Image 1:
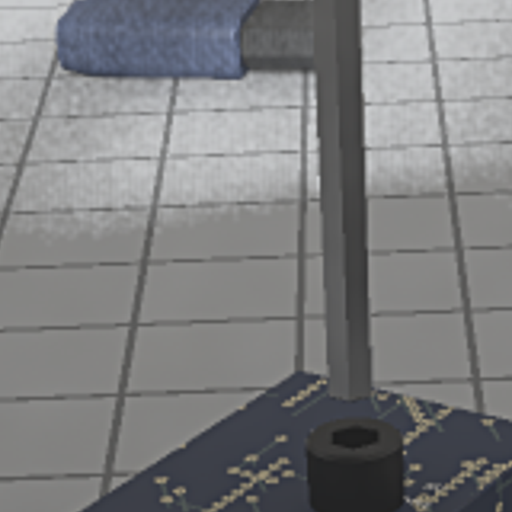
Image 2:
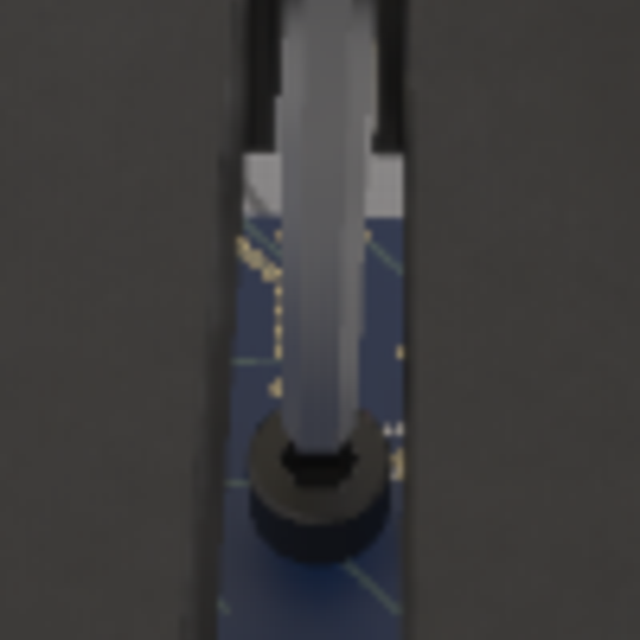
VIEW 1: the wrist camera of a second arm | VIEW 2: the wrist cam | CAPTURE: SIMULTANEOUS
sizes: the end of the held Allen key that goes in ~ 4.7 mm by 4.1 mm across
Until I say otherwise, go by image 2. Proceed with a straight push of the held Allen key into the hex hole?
Yes. It's lined up and straight, so slide it straight in.
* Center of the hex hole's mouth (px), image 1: (354, 436)
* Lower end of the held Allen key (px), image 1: (351, 393)
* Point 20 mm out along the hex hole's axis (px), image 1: (345, 239)
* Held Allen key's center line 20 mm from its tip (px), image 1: (343, 191)
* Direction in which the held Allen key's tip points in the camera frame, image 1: [0.03, 0.86, 0.51]
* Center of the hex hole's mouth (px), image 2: (319, 456)
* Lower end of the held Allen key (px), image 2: (318, 424)
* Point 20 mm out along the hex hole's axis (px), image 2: (319, 300)
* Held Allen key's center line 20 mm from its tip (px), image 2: (321, 262)
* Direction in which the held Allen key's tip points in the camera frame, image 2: [-0.03, 0.62, 0.78]
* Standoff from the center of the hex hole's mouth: 4.6 mm
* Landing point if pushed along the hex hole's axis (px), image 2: (318, 458)
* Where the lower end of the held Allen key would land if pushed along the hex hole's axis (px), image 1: (353, 436)
